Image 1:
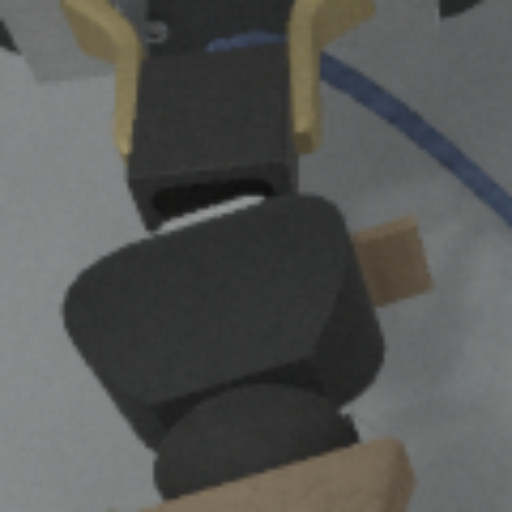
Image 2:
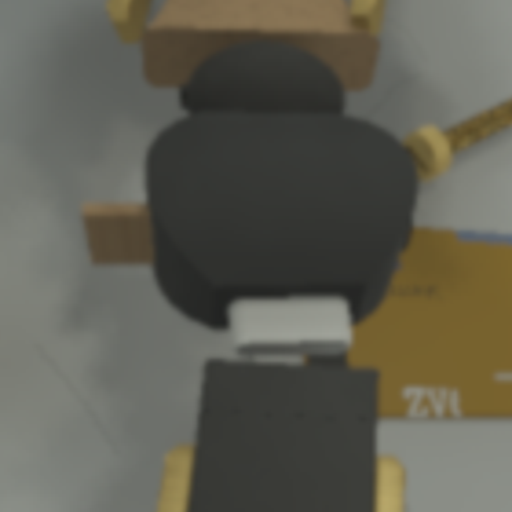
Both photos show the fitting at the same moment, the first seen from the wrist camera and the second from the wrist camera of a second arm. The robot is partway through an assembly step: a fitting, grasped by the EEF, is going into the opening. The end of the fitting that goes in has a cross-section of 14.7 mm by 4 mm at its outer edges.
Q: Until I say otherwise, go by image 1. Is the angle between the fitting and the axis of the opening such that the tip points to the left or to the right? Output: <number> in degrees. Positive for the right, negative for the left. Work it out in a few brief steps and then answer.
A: Tip at [213, 219]
30 mm back along its center line: [242, 398]
If it were straight, that would be at [200, 405]
The difference has a component of 41.9 px to the right
At about 9.07 px/mm, that's 41.9 / 9.07 = 4.6 mm
Its tail end leans asin(4.6 / 30) = 9° that way, so its tip points to the left
Final answer: -9
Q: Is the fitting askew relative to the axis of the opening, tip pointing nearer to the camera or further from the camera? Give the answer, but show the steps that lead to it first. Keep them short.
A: If it were straight, the fitting would be seen about 42° from end-on
It's seen about 40° from end-on
Its tail end leans 42 - 40 = 2° nearer to the camera, so its tip points further from the camera
Final answer: Further
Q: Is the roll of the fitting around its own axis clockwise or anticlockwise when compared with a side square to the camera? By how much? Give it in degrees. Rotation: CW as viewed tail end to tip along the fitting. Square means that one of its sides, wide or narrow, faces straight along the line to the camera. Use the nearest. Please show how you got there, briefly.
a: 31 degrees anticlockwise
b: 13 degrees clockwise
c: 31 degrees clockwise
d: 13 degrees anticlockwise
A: Across its tip, its midline runs from [161, 236] to [265, 203]
Square to the camera, that would run from [158, 227] to [267, 212]
So it's rolled about 13° anticlockwise
Final answer: d
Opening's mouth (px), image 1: [213, 198]
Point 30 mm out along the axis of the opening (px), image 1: [200, 378]
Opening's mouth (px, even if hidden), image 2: [293, 380]
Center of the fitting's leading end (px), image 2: [293, 348]
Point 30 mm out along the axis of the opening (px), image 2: [308, 177]
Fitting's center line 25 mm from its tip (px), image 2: [275, 180]
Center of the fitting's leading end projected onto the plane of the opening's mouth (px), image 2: [290, 379]
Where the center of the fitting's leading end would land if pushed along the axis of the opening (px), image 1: [215, 197]
